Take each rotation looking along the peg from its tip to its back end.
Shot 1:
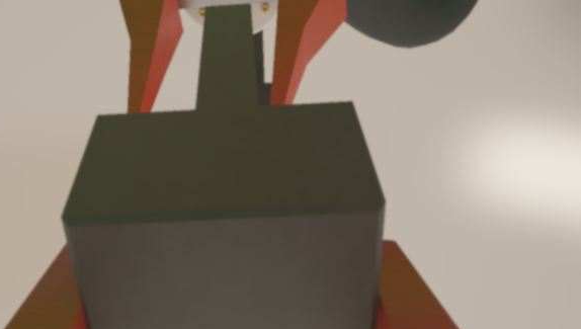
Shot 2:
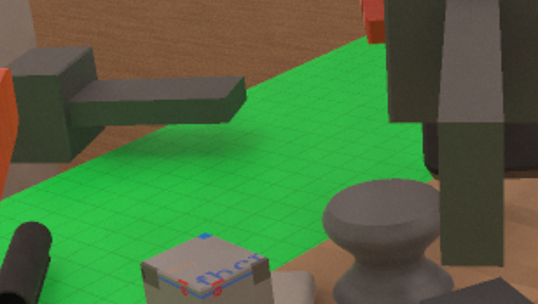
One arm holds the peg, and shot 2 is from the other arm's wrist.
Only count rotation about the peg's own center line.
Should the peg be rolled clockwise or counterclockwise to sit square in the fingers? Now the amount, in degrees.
Counterclockwise, 3°
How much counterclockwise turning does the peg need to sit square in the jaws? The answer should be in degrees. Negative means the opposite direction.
3
